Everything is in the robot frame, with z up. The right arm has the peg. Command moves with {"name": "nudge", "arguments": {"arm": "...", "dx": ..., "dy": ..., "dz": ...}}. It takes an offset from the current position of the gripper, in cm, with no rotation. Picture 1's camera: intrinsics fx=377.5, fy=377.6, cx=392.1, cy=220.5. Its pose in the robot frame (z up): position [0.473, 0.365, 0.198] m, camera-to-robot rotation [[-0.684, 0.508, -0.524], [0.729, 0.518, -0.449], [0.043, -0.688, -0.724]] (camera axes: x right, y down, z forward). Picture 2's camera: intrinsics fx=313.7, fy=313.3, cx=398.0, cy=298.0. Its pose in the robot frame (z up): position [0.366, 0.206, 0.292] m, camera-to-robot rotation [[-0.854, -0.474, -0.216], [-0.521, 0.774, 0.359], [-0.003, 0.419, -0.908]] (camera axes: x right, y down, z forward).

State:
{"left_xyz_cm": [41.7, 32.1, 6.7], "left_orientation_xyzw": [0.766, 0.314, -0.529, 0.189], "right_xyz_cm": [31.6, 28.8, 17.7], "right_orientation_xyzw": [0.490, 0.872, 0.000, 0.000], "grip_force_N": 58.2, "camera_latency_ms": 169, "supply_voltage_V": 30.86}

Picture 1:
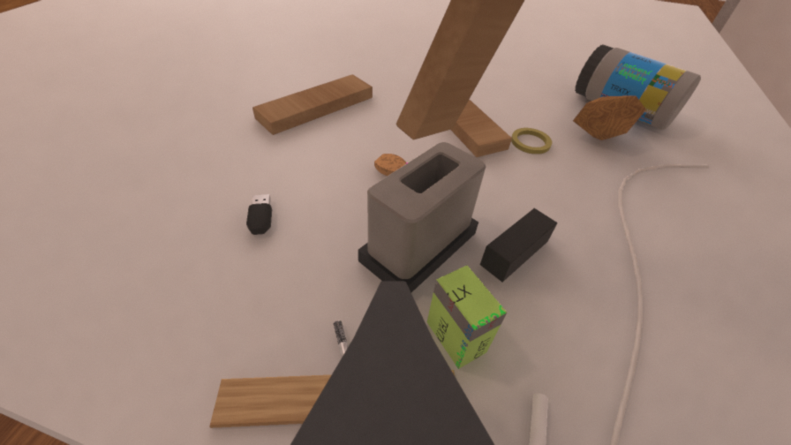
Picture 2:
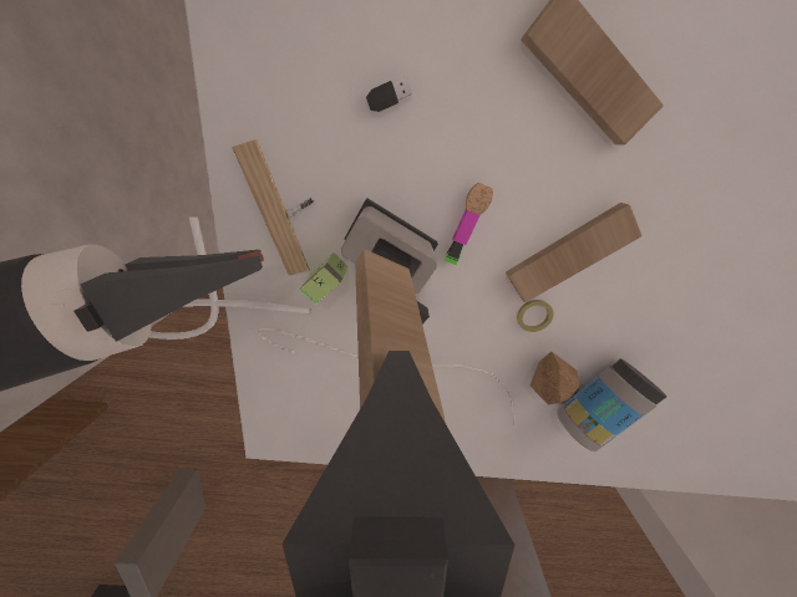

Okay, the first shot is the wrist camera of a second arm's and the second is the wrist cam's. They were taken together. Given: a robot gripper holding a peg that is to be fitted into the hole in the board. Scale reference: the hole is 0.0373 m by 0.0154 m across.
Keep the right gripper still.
{"name": "nudge", "arguments": {"arm": "right", "dx": 0.0, "dy": 0.0, "dz": 0.0}}

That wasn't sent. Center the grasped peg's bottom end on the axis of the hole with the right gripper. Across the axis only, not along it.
{"name": "nudge", "arguments": {"arm": "right", "dx": -1.0, "dy": 0.1, "dz": 0.0}}
